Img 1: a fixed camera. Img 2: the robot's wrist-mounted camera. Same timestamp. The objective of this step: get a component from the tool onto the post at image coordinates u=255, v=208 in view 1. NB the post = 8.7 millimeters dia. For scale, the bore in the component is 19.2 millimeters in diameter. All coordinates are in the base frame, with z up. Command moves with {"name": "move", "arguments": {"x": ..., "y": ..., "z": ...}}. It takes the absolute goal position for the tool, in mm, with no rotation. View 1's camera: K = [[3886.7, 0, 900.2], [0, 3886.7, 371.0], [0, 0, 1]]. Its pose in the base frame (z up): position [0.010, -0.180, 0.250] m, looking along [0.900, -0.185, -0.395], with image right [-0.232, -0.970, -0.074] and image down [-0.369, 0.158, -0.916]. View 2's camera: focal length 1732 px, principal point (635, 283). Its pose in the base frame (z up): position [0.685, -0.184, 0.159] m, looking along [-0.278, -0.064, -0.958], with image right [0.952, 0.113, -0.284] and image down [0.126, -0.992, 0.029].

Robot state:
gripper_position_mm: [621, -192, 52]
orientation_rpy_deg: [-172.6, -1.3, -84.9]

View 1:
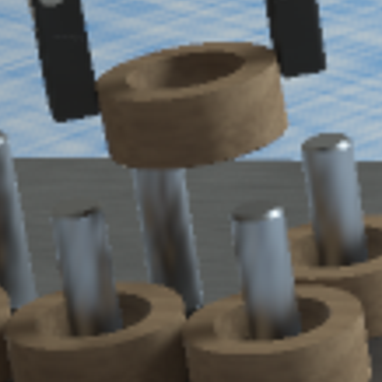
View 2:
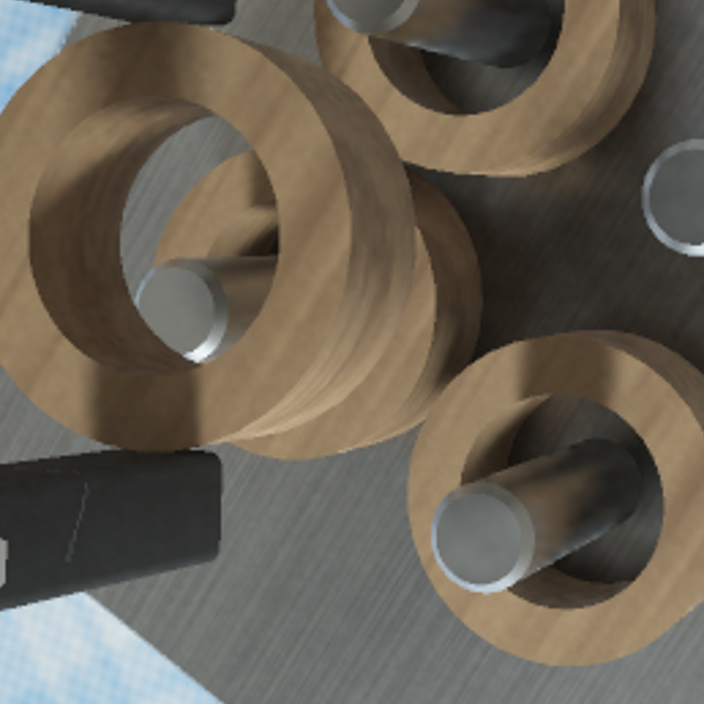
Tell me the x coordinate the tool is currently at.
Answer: 621 mm
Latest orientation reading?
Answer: [-172.6, -1.3, -84.9]
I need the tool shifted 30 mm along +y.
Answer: {"name": "move", "arguments": {"x": 621, "y": -162, "z": 52}}
